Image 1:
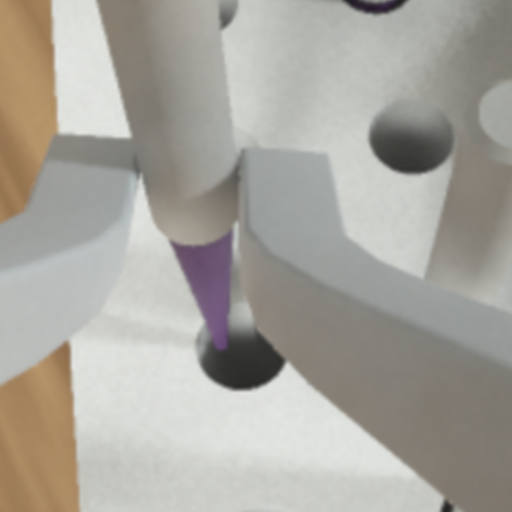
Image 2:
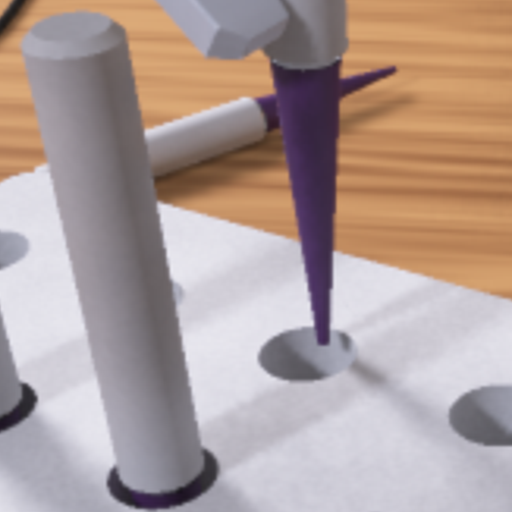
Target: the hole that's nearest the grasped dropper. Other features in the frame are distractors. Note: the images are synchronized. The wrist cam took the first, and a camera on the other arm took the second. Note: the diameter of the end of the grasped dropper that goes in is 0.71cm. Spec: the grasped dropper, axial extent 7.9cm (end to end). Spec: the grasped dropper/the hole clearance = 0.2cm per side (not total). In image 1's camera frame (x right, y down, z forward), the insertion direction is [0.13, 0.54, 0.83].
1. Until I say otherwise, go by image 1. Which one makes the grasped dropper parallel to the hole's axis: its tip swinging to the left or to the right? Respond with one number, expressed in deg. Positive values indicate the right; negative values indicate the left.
-1

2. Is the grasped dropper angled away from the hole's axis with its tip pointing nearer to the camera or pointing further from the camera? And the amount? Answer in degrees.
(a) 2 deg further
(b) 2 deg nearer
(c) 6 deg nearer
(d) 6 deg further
b

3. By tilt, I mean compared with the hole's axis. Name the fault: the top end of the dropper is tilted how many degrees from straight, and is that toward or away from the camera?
2 degrees away from the camera
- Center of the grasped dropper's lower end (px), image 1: (221, 344)
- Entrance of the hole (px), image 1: (242, 346)
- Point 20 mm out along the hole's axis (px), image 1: (237, 278)
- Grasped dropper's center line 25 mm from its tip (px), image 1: (203, 248)
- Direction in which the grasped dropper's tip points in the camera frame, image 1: [0.15, 0.57, 0.81]
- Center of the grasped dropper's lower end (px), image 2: (323, 342)
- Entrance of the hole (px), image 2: (307, 353)
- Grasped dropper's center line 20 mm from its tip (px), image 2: (313, 178)
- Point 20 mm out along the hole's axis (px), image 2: (287, 189)
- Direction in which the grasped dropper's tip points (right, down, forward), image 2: [-0.01, 0.78, 0.62]
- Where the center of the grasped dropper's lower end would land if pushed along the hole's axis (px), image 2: (323, 343)
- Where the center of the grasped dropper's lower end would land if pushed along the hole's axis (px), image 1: (221, 345)
